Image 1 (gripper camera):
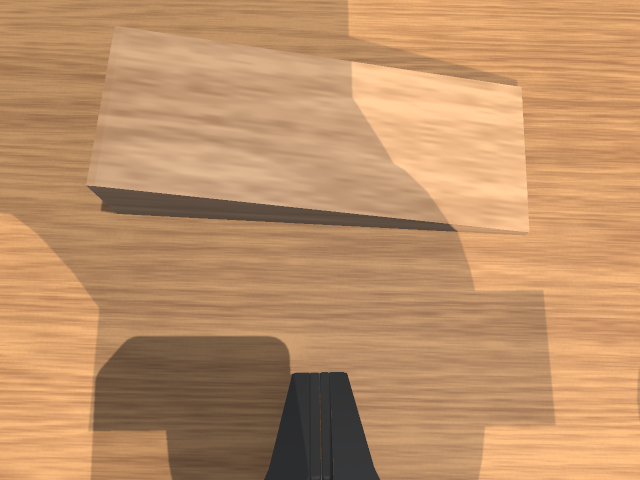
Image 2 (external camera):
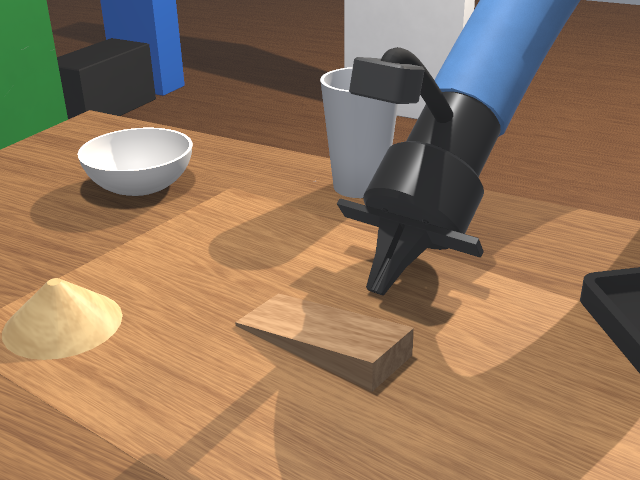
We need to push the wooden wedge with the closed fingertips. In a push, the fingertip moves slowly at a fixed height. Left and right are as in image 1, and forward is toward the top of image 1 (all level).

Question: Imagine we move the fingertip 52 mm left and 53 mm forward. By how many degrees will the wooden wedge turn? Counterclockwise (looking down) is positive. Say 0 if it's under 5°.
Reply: -9

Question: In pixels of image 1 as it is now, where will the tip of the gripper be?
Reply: (132, 180)

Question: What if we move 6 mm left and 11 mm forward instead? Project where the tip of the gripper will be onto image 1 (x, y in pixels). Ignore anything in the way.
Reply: (294, 334)
